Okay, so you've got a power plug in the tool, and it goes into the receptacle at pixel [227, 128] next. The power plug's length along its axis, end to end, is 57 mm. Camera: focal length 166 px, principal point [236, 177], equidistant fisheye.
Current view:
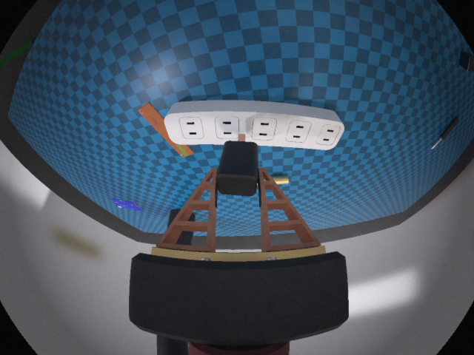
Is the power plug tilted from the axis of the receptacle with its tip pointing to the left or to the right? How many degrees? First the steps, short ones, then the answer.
Tip at [242, 140]
50 mm back along its center line: [237, 180]
If it were straight, that would be at [241, 185]
The difference has a component of 4.8 px to the left
At about 1.37 px/mm, that's 4.8 / 1.37 = 3.5 mm
Its tail end leans asin(3.5 / 50) = 4° that way, so its tip points to the right
Final answer: right, 4 deg
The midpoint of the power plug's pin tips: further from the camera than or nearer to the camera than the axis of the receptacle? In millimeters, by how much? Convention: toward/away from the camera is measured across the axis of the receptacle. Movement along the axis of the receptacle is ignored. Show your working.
Tip at [242, 140], receptacle at [227, 128]
Gap along the axis ≈ 9.2 mm
Pushed straight in, it lands at [242, 133]
Its miss has a component of 4.7 px further from the camera
Scale that way ≈ 0.8 px/mm
Offset = 4.7 / 0.8 = 5.9 mm
Final answer: further, 5.9 mm
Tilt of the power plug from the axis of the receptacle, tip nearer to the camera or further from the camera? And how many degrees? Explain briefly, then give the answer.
If it were straight, the power plug would be seen about 42° from end-on
It's seen about 35° from end-on
Its tail end leans 42 - 35 = 7° nearer to the camera, so its tip points further from the camera
Final answer: further, 7 deg
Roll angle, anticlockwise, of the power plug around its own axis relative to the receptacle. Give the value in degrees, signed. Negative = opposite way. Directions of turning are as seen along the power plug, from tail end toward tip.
1
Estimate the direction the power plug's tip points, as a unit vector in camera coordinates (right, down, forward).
[0.09, -0.74, 0.67]
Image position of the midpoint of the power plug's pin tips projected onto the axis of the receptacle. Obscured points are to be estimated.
[226, 134]
